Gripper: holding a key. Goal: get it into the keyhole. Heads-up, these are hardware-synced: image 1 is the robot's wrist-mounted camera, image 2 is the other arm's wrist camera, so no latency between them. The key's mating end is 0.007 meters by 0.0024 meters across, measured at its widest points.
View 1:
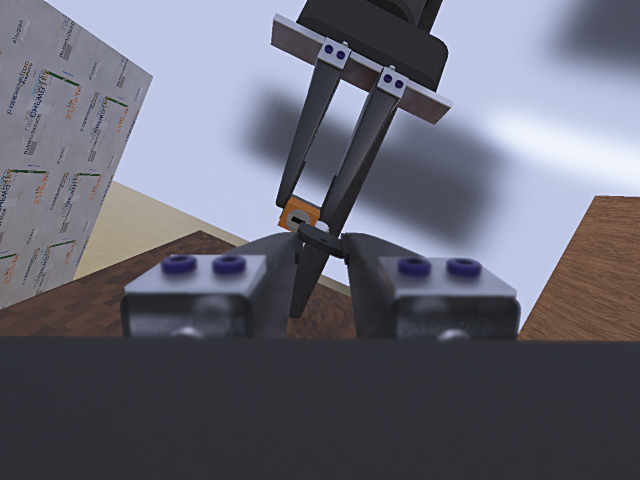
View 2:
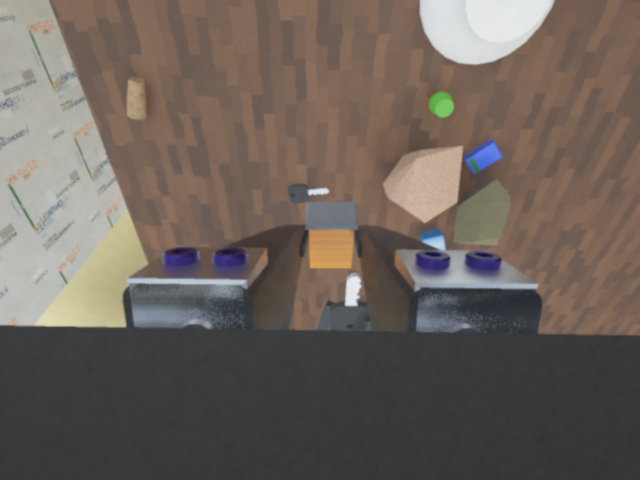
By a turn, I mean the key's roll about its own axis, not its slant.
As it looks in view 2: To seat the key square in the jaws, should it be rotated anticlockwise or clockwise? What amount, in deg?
25° clockwise

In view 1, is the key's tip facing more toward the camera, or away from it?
Away

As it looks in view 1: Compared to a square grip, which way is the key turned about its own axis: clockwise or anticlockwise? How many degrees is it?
25° clockwise
